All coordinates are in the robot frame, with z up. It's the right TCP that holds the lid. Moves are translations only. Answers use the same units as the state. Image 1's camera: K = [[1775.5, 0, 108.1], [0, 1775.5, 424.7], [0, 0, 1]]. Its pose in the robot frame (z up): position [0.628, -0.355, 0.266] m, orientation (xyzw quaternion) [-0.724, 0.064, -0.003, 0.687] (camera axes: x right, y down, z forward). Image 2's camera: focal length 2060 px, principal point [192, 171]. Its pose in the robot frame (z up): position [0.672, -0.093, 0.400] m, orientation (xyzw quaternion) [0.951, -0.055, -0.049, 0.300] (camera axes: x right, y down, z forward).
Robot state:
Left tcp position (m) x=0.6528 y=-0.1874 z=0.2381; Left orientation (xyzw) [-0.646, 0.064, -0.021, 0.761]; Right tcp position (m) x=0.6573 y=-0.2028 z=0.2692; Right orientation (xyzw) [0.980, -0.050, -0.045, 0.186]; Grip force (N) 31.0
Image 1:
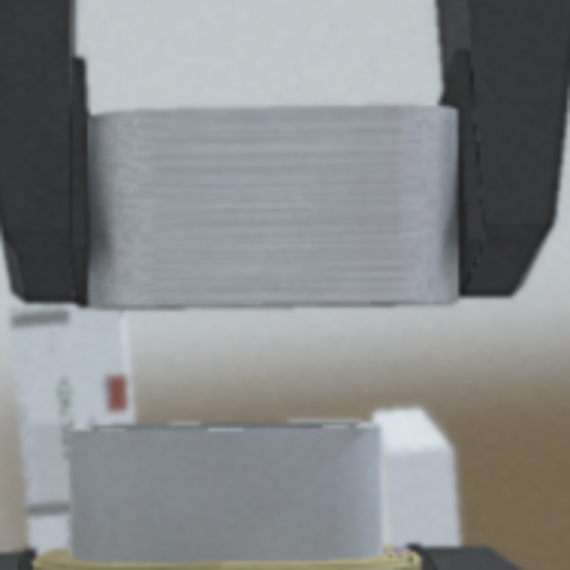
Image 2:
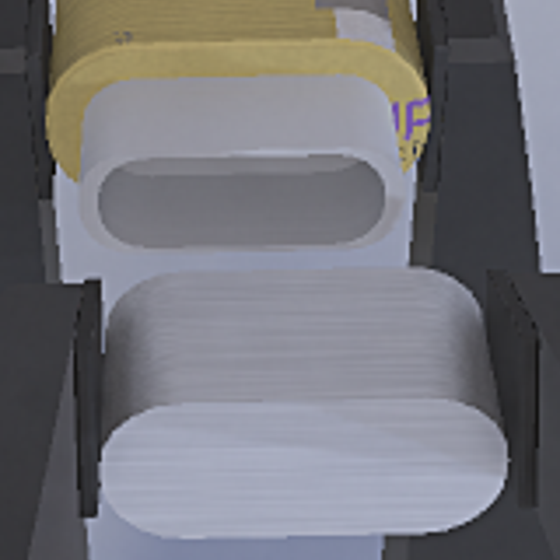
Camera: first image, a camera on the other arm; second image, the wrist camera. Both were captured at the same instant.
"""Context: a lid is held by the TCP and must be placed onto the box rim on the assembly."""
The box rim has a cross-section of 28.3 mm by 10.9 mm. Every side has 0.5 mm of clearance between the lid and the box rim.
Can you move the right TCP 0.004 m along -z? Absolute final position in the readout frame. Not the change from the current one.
x=0.6573 y=-0.2028 z=0.2652
